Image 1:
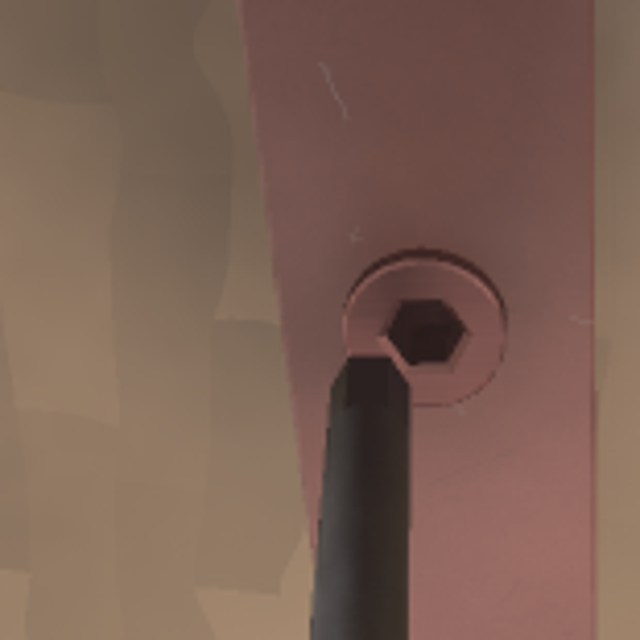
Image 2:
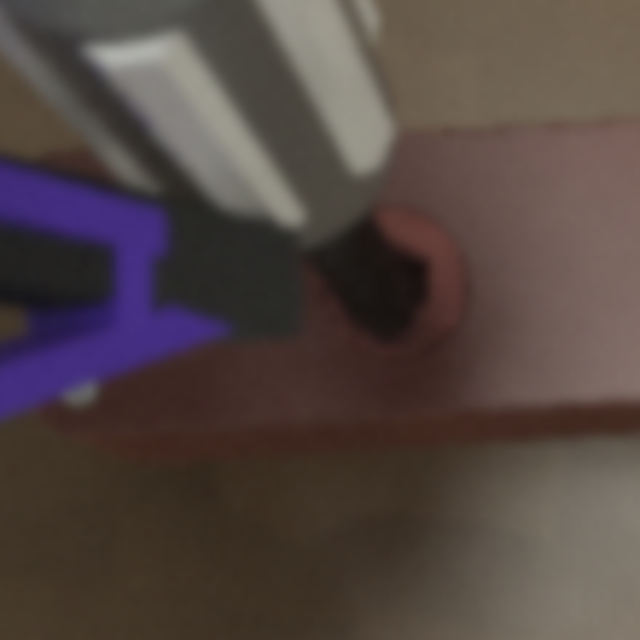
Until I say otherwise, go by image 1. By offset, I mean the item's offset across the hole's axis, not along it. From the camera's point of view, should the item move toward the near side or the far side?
Toward the near side.

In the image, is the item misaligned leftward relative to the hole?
Yes

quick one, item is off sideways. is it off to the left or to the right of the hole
to the left

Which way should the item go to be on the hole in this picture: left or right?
right

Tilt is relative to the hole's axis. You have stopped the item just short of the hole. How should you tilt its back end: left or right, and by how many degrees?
Left, 3°

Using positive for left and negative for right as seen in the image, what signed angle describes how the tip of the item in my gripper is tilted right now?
3°
